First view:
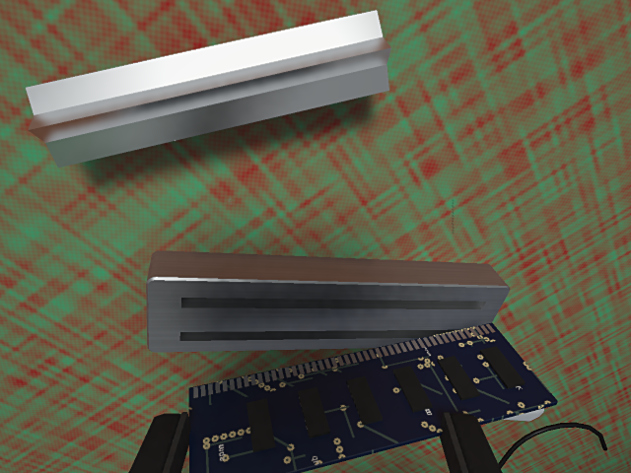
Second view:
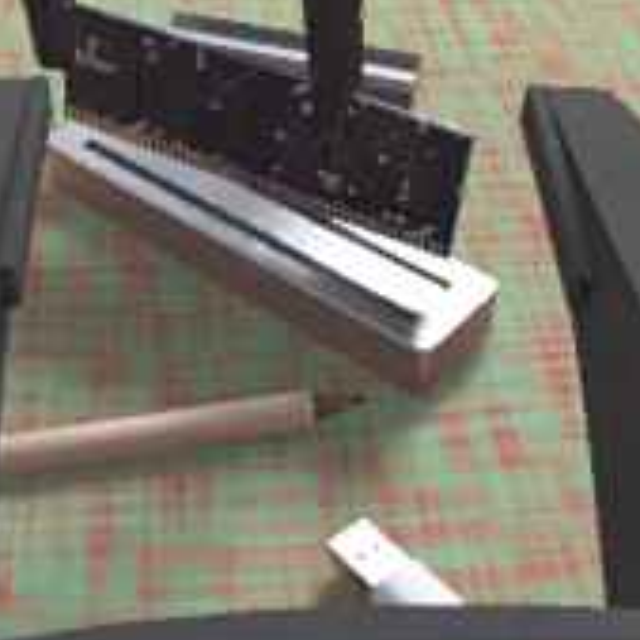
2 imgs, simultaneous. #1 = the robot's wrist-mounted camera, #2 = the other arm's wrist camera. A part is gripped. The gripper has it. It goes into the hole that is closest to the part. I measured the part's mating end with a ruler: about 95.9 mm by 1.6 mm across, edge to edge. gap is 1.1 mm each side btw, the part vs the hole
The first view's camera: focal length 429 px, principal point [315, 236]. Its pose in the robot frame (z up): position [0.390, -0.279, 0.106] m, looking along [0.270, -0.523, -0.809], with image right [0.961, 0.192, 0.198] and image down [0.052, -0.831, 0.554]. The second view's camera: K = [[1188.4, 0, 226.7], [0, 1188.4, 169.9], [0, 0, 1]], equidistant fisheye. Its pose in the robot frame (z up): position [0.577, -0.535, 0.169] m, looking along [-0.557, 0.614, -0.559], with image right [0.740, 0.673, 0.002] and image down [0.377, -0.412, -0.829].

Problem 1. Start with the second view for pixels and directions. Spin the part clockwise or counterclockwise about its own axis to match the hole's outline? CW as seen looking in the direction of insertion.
clockwise
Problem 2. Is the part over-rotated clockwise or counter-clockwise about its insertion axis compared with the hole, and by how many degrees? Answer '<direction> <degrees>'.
counter-clockwise 12
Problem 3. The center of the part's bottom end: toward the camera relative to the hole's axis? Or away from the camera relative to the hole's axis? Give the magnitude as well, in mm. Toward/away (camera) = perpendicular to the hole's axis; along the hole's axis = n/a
away, 0.7 mm
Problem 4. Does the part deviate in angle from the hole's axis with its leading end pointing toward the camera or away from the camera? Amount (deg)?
0 degrees
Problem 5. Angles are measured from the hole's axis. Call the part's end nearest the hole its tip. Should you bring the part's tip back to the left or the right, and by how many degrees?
The right, 3°
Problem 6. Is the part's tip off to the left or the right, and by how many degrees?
The left, 3°
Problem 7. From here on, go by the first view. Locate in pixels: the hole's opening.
[338, 334]
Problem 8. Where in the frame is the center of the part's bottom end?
[351, 354]
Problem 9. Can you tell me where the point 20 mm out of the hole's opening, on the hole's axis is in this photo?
[355, 386]
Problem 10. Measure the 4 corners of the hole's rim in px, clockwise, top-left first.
[182, 332], [470, 329], [466, 337], [181, 341]
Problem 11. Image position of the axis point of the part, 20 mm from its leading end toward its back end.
[374, 410]
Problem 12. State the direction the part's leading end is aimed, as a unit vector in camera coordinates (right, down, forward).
[-0.25, -0.53, 0.81]
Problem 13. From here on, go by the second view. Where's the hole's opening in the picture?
[234, 222]
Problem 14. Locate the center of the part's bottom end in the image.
[244, 184]
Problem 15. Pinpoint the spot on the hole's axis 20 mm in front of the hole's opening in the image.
[235, 146]
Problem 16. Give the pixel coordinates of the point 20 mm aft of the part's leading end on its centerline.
[250, 105]
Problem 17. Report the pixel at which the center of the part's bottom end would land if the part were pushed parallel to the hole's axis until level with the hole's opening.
[244, 220]
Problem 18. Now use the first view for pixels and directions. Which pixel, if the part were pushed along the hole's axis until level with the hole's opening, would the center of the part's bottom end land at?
[343, 330]
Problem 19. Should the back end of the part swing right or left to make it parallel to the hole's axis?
left
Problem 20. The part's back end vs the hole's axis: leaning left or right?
right
